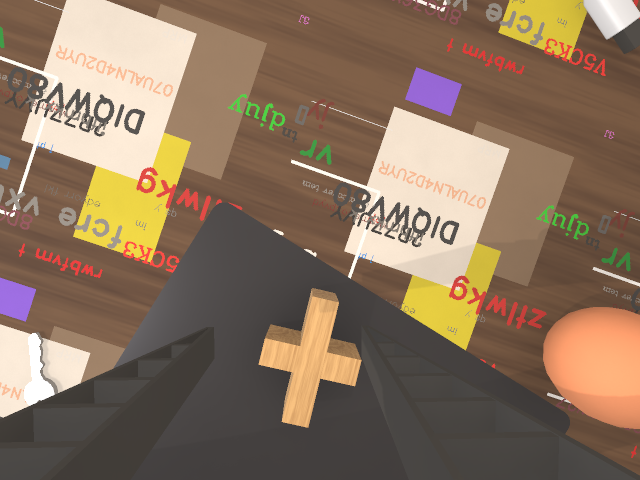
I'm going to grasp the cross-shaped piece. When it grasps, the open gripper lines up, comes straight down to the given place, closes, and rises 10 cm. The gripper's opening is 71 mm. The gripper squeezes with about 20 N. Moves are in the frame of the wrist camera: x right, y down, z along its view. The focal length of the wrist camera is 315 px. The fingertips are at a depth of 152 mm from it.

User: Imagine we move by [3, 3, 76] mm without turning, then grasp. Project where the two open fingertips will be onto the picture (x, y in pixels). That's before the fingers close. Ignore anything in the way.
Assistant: [253, 312] and [351, 311]

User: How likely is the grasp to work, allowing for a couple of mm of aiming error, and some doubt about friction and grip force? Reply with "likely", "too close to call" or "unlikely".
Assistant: likely

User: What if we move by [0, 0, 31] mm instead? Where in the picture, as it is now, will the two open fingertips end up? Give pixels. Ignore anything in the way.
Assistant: [232, 325] and [354, 324]

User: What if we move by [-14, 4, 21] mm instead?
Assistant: [201, 337] and [331, 336]
